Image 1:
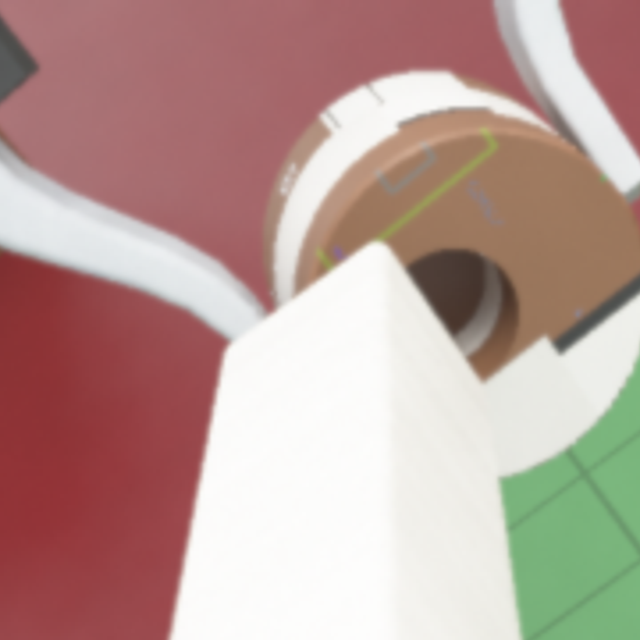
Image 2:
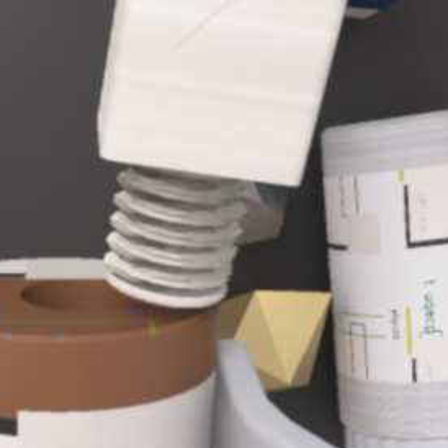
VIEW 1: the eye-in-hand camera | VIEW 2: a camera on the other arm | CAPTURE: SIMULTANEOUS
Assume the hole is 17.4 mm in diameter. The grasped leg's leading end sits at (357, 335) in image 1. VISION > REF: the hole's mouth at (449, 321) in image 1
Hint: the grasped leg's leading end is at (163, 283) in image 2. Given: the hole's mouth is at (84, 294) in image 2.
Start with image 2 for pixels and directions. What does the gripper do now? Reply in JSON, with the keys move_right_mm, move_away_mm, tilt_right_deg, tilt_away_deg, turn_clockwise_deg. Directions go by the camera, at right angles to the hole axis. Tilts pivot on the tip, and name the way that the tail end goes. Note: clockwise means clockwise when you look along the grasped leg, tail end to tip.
{"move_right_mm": -10.1, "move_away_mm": 6.2, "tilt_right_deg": -8, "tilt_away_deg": 8, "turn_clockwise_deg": 0}
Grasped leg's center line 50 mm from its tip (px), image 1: (354, 477)
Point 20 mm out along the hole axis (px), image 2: (86, 138)
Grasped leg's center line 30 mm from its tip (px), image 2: (216, 26)
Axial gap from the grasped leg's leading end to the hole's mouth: 3.1 mm
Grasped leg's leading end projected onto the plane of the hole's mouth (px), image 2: (162, 307)
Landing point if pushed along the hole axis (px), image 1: (352, 327)
